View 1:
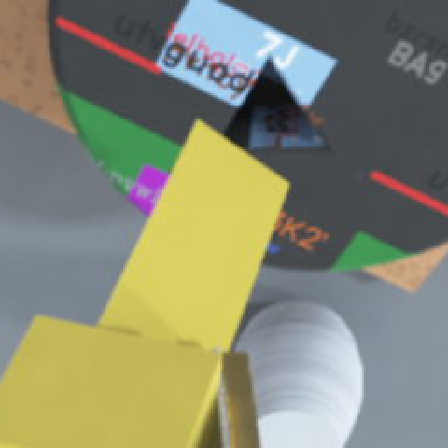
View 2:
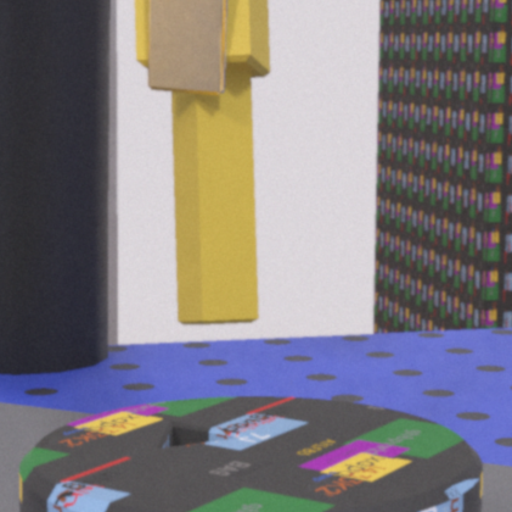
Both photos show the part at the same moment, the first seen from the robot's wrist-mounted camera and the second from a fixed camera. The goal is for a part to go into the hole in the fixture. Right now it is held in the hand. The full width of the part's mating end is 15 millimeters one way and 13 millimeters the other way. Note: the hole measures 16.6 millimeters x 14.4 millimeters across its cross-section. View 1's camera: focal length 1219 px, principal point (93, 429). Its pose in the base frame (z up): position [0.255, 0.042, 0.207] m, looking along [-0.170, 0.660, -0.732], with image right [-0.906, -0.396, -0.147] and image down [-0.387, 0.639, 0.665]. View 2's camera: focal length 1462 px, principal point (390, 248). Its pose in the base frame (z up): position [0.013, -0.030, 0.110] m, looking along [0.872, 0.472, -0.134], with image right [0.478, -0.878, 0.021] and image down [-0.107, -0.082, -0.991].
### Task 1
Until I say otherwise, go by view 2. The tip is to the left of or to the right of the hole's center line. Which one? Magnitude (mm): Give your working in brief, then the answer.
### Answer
Tip at (213, 324), hole at (194, 434)
Gap along the axis ≈ 19.1 mm
Pushed straight in, it lands at (212, 428)
Its miss has a component of 18.6 px to the right
Scale that way ≈ 5.62 px/mm
Offset = 18.6 / 5.62 = 3.3 mm
Answer: Right, 3.3 mm
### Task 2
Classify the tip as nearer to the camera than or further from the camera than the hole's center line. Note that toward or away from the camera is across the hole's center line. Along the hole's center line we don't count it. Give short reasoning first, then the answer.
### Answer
View 2: tip at (213, 324), hole at (194, 434)
View 1: tip at (227, 170), hole at (269, 120)
Let g be the gap along the axis, d the offset away from view 2's camera, and s the offset to the right in view 2
s ≈ 3.3 mm
In view 2 it looks 19.6 mm out along the axis: 0.97 g + 0.26 d = 19.6
In view 1 it looks -5.0 mm across the axis (right is positive): -0.98 d - 0.19 s = -5.0
Solving: g = 19.0 mm, d = 4.5 mm
Answer: Further
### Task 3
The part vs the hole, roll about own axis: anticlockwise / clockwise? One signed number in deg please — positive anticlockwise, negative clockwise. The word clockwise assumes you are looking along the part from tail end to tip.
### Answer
24
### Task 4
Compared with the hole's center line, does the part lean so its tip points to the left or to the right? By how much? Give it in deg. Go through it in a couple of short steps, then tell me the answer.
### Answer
Tip at (213, 324)
30 mm back along its center line: (208, 157)
If it were straight, that would be at (214, 156)
The difference has a component of 5.7 px to the left
At about 5.65 px/mm, that's 5.7 / 5.65 = 1.0 mm
Its tail end leans asin(1.0 / 30) = 2° that way, so its tip points to the right
Answer: Right, 2°
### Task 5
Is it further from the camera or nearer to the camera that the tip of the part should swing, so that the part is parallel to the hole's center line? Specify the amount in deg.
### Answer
Further, 10°
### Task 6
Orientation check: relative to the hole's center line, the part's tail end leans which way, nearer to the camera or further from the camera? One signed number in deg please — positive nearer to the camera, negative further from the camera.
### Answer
-10
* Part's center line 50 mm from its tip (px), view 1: (117, 425)
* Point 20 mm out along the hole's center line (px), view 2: (194, 323)
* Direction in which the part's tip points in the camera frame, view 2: [0.03, 1.00, -0.04]
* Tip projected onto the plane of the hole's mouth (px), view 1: (236, 103)
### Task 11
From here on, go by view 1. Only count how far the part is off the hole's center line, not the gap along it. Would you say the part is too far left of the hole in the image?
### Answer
Yes
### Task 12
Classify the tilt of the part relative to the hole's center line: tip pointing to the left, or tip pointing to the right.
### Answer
Right
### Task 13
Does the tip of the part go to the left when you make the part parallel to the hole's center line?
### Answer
Yes
